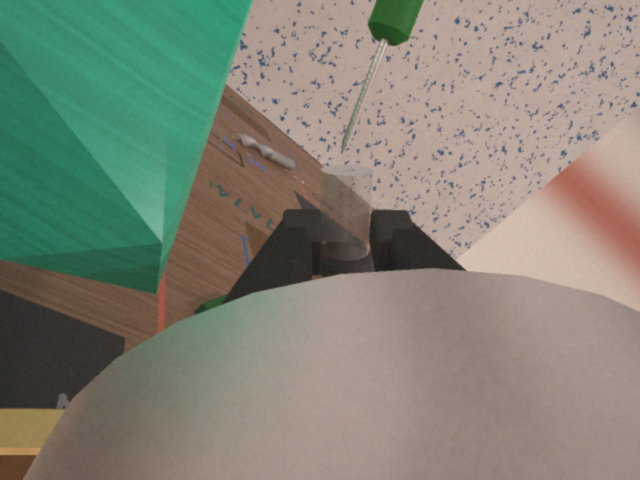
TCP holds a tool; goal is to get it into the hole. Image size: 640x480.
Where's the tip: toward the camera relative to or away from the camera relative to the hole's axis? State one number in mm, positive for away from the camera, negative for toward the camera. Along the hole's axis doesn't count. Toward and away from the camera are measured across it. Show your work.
Tip at (341, 154), hole at (347, 170)
Gap along the axis ≈ 2.8 mm
Pushed straight in, it lands at (340, 165)
Its miss has a component of 4.5 px away from the camera
Scale that way ≈ 0.82 px/mm
Offset = 4.5 / 0.82 = 5.5 mm
=> +5.5
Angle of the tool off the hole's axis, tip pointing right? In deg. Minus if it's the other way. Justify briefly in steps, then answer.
Tip at (341, 154)
30 mm back along its center line: (386, 34)
If it were straight, that would be at (347, 22)
The difference has a component of 40.7 px right
At about 4.3 px/mm, that's 40.7 / 4.3 = 9.5 mm
Its back end leans asin(9.5 / 30) = 18° that way, so its tip points left
=> -18
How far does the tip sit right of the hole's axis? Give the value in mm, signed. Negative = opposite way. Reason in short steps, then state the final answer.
Tip at (341, 154), hole at (347, 170)
Gap along the axis ≈ 2.8 mm
Pushed straight in, it lands at (340, 165)
Its miss has a component of 6.9 px left
Scale that way ≈ 4.05 px/mm
Offset = 6.9 / 4.05 = 1.7 mm
=> -1.7
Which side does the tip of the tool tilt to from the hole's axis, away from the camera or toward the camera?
toward
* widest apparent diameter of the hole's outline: 10 px
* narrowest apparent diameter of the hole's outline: 2 px
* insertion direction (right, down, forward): [-0.03, 0.94, 0.35]
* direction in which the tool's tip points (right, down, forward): [-0.35, 0.92, 0.18]
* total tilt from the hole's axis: 21°
